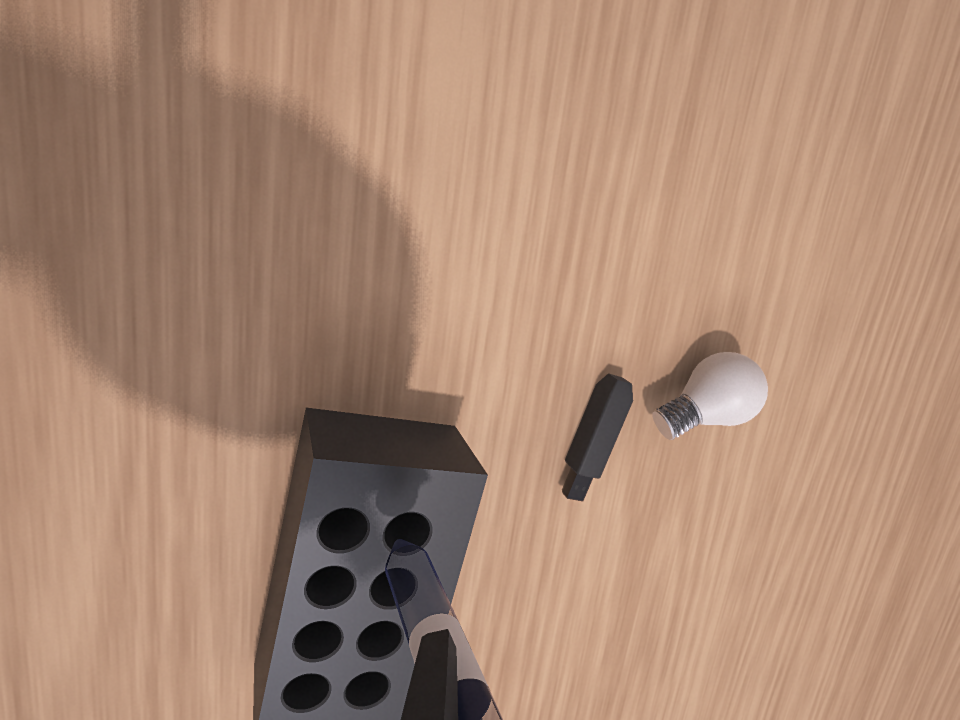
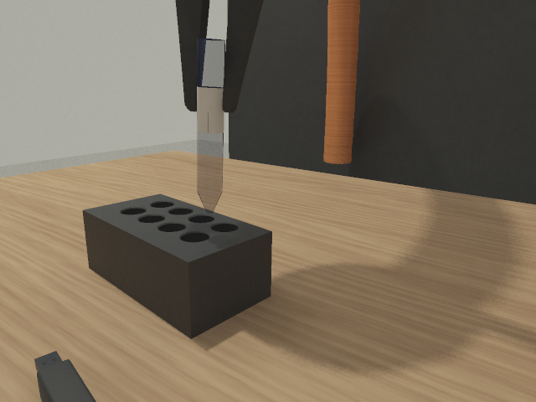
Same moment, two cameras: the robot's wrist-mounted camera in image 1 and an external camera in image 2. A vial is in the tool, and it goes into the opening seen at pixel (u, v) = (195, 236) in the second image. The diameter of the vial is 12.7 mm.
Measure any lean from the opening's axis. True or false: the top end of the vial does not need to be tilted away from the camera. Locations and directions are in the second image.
False

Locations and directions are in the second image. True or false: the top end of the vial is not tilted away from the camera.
True

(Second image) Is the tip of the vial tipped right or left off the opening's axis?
left

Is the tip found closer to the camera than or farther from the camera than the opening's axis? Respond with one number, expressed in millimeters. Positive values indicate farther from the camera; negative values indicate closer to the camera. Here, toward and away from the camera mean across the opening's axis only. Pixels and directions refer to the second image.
0.4
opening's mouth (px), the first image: [407, 534]
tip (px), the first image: [399, 543]
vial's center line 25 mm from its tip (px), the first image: [419, 595]
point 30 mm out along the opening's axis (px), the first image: [430, 595]
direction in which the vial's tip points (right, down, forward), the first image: [-0.32, -0.26, 0.91]
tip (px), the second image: [209, 212]
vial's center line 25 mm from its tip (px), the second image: [210, 164]
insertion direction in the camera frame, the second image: [-0.02, 0.96, 0.27]
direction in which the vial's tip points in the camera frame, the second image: [-0.05, 0.95, 0.30]
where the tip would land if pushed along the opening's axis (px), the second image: [210, 235]
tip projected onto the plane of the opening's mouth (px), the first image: [391, 520]

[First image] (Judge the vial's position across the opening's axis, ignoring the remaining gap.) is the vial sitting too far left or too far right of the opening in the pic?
too far left

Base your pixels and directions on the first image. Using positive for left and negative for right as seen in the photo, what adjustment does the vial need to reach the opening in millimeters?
-3.4 mm
